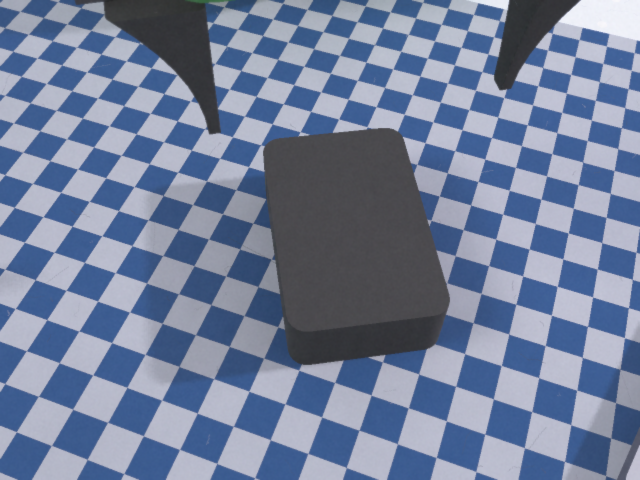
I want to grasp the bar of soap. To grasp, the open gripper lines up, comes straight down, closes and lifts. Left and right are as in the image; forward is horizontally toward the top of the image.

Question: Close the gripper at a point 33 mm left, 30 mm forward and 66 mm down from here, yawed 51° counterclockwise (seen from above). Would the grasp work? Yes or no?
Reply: No
